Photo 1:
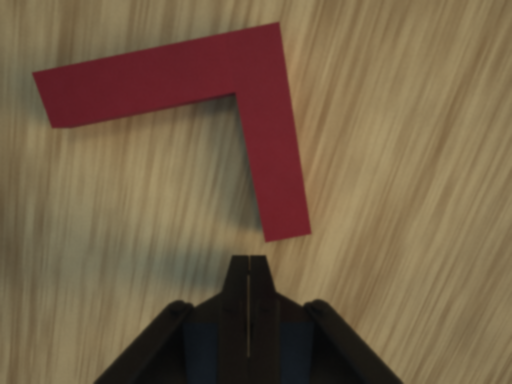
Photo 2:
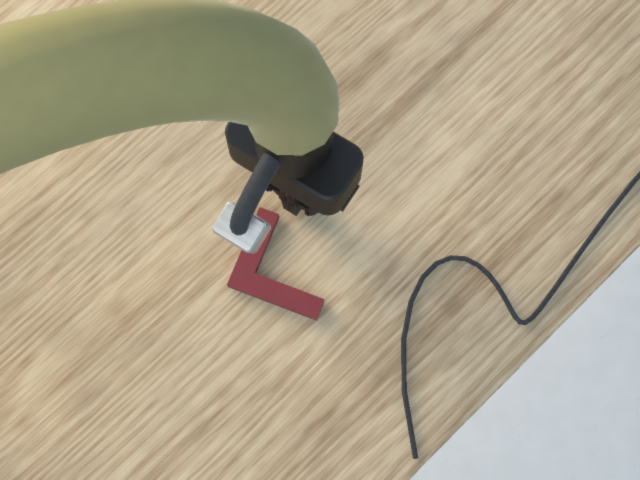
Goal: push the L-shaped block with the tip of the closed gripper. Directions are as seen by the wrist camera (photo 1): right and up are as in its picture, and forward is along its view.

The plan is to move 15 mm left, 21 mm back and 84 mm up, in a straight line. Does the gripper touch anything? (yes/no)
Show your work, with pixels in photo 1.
Path of the gripper's tip: (248, 279) to (202, 52)
Height above the table: 6 mm to 6 mm
After 7 mm, a finger hits the L-shaped block at (265, 242).
Answer: yes
